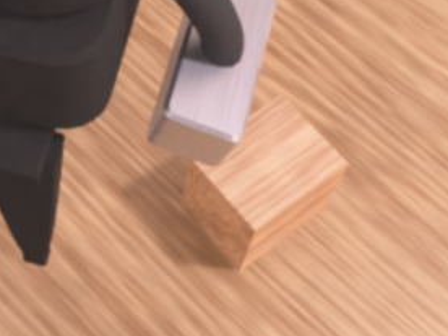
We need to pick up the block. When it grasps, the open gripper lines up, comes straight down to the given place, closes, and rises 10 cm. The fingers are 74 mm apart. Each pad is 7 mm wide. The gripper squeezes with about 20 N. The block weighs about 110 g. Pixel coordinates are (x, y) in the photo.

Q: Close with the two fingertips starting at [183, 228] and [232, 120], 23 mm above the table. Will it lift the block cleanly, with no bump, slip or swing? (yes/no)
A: no
